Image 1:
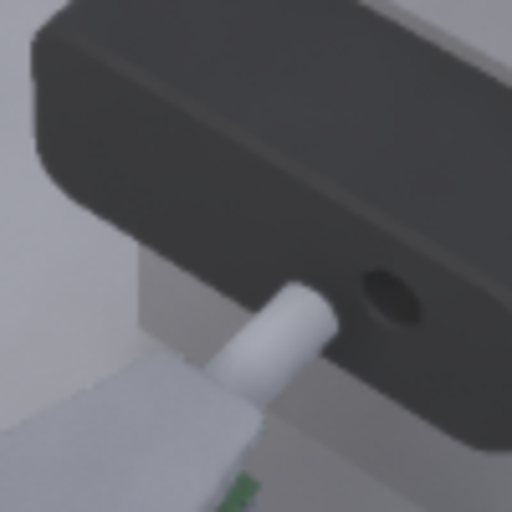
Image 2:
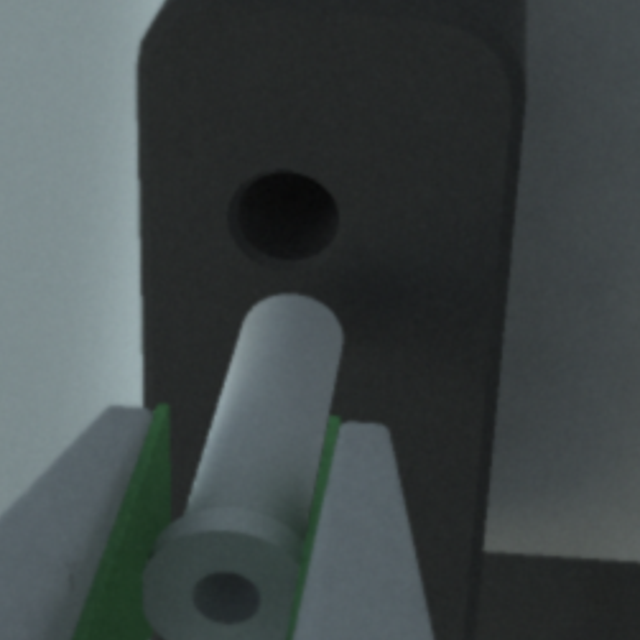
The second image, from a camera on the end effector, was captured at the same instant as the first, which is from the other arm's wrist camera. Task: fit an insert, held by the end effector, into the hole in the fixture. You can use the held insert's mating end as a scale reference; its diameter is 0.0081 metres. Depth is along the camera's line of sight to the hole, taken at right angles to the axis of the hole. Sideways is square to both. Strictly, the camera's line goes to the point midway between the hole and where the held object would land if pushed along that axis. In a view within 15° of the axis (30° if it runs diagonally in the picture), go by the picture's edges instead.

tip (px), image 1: (309, 311)
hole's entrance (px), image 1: (389, 301)
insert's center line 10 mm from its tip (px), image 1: (257, 364)
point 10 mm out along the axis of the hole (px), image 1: (338, 354)
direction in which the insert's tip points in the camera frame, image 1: [0.62, -0.65, 0.44]
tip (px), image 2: (292, 336)
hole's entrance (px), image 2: (287, 221)
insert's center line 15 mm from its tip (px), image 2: (260, 462)
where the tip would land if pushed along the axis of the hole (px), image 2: (303, 293)
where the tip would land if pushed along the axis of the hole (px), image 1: (340, 280)
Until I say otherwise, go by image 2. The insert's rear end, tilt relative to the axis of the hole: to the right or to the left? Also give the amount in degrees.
0.0 degrees
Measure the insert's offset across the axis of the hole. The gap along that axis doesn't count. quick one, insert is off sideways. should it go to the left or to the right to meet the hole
to the left
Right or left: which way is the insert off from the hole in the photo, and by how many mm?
Right, 2.8 mm
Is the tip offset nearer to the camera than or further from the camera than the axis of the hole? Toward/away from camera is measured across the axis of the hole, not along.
further
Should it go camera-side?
Yes.
